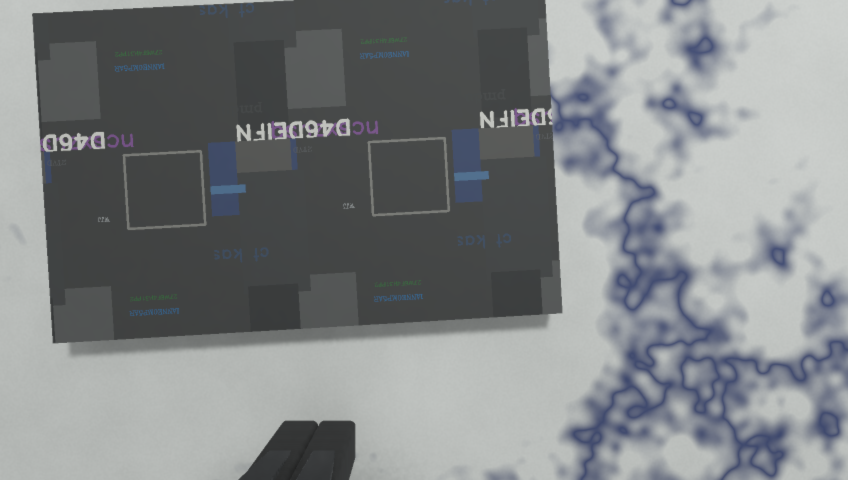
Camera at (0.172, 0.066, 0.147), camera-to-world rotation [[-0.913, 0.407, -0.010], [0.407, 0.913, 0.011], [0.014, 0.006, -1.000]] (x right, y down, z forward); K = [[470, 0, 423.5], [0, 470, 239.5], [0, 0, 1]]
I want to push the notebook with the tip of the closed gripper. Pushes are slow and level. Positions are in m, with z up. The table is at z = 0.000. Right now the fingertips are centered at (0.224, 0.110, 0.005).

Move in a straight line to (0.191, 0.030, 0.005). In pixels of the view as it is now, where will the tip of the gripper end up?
(312, 153)

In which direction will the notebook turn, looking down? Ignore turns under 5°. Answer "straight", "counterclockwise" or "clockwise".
straight
